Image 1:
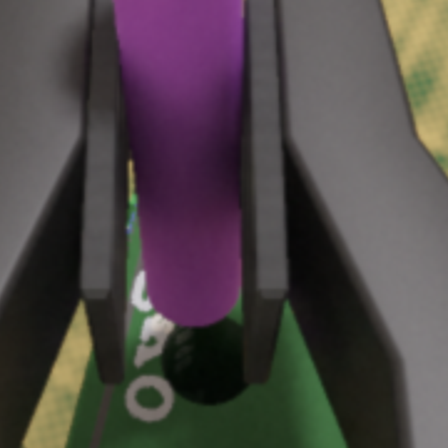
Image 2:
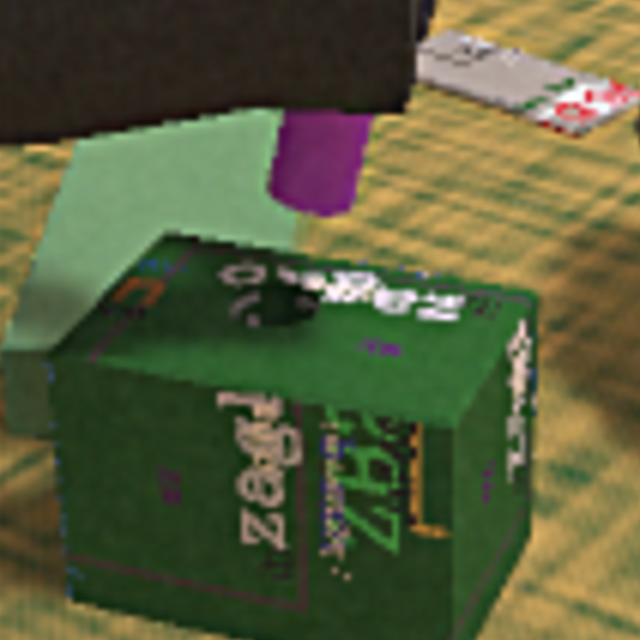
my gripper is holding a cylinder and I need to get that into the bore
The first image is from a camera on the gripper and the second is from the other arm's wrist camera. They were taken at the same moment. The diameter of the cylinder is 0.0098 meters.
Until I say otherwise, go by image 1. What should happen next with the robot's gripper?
Tilt the cylinder's tail end 3 degrees to the right and 12 degrees nearer to the camera, pivoting on its tip. Move the cylinder 2.1 mm to the right and 4.1 mm nearer to the camera. Then push it straight in.
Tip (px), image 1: (193, 285)
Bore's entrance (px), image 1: (209, 358)
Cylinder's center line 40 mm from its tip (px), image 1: (178, 5)
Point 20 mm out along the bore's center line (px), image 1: (213, 302)
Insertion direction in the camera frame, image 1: [0.00, 0.48, 0.88]
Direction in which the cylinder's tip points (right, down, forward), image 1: [0.03, 0.66, 0.75]
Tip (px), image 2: (309, 195)
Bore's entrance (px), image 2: (273, 303)
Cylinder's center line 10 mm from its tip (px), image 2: (328, 114)
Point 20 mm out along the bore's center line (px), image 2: (267, 142)
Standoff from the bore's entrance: 12.9 mm
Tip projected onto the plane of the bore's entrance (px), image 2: (312, 298)
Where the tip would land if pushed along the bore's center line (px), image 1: (192, 323)

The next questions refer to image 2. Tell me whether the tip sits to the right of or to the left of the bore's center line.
Right
